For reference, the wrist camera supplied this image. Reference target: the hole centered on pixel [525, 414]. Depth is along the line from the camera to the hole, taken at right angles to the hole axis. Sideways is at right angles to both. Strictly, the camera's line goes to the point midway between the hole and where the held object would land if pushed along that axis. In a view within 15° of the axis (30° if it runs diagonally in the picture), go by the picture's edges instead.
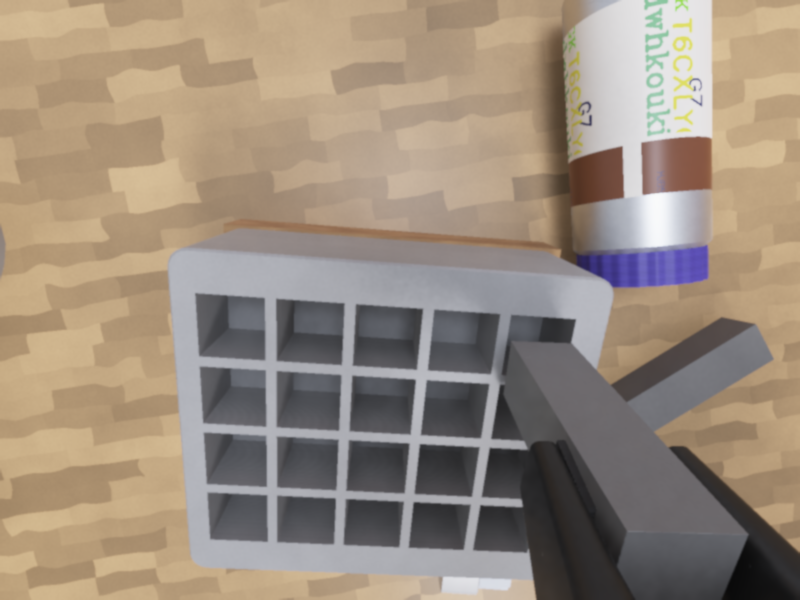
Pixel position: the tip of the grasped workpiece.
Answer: [536, 369]

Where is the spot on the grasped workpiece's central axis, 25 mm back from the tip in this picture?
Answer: [568, 418]

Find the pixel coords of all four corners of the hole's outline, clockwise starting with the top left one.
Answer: [499, 384], [561, 388], [550, 442], [490, 439]

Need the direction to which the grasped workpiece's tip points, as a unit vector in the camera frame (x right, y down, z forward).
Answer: [-0.01, -0.33, 0.94]

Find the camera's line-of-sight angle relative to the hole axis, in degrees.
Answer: 36 deg

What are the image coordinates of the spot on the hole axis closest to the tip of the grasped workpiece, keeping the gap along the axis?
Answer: [529, 420]

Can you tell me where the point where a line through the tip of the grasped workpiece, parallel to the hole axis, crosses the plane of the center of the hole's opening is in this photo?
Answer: [532, 364]

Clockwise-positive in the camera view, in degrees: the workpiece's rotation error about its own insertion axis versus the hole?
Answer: -2°

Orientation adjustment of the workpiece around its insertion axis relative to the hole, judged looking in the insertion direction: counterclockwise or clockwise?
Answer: clockwise

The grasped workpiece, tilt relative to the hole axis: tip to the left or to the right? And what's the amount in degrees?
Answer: right, 2 deg

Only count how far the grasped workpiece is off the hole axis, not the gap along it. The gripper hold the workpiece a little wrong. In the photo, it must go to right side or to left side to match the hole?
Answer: Left side

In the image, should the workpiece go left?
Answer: Yes

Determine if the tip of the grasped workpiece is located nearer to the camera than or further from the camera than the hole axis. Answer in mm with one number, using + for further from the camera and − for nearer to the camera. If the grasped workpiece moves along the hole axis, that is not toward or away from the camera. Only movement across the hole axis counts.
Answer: -14.4

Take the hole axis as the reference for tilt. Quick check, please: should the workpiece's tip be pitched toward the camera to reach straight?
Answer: No

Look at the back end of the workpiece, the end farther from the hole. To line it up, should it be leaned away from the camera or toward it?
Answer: Toward it
